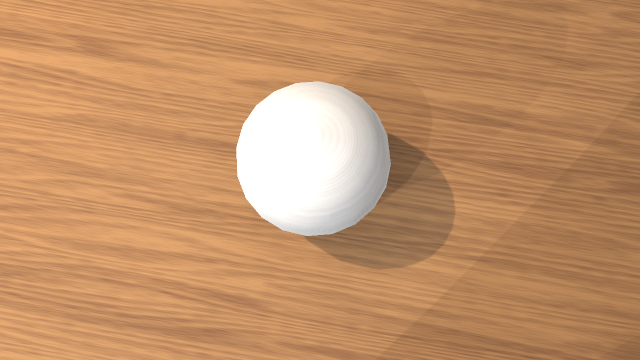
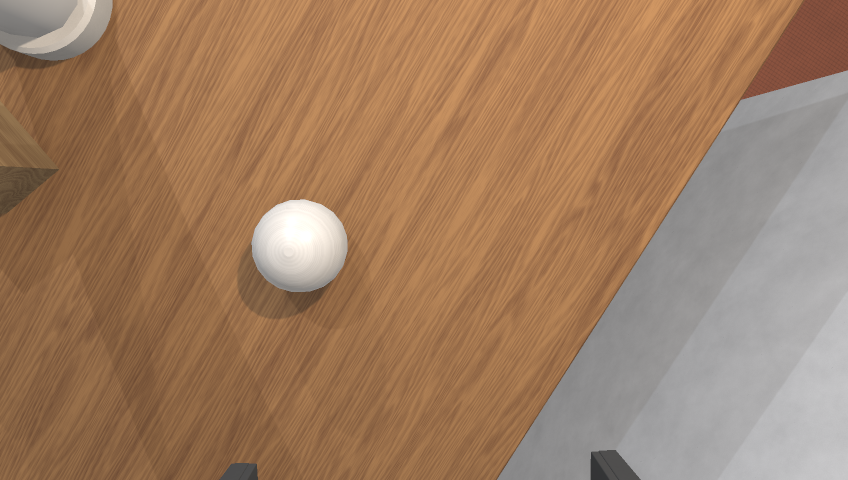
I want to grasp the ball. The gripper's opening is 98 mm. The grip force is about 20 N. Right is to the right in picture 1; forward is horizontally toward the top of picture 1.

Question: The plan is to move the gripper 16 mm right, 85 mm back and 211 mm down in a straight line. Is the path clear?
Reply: Yes
